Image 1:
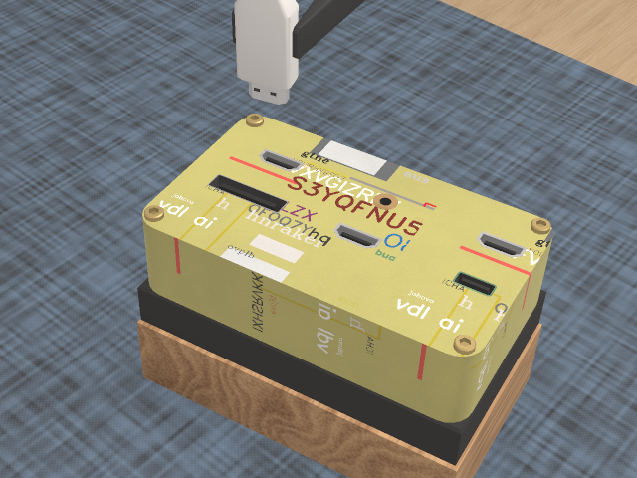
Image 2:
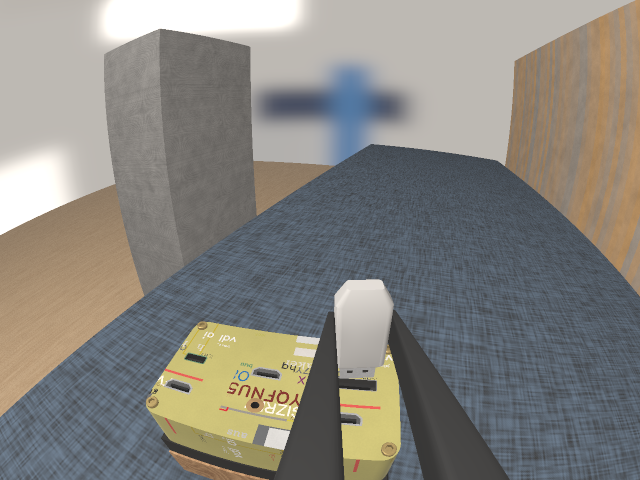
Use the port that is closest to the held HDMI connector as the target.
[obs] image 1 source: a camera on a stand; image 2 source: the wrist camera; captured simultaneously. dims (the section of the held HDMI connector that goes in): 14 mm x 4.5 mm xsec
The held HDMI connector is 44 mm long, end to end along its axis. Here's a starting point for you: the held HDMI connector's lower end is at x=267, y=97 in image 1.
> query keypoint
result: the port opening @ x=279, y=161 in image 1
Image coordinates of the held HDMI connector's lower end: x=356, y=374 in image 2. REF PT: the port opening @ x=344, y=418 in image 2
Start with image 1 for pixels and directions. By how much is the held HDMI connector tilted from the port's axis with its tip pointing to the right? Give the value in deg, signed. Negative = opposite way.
1
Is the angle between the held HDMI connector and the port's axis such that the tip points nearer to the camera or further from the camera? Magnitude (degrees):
3° further
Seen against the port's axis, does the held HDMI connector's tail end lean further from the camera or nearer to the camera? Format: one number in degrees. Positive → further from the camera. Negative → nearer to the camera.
-3
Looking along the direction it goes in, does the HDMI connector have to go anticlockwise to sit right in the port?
No
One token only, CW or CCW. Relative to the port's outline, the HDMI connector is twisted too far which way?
CCW
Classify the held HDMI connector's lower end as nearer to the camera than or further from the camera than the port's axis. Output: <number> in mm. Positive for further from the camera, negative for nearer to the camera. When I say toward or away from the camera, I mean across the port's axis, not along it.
-2.5
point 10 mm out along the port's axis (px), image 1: x=279, y=139
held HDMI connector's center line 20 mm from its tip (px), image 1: x=267, y=50
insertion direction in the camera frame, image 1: [-0.03, 0.74, 0.67]
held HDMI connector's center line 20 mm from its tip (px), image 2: x=360, y=338
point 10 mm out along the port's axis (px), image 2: x=346, y=407
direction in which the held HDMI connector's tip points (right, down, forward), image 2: [0.00, 0.92, 0.38]
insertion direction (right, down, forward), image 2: [-0.01, 0.90, 0.43]
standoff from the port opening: 29.7 mm
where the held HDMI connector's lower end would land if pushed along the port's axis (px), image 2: x=350, y=411
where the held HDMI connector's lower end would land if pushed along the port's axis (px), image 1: x=267, y=165
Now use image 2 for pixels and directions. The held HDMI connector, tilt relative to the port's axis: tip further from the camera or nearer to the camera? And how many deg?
3° nearer
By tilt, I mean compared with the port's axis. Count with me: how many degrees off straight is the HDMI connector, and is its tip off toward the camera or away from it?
3 degrees, toward the camera.
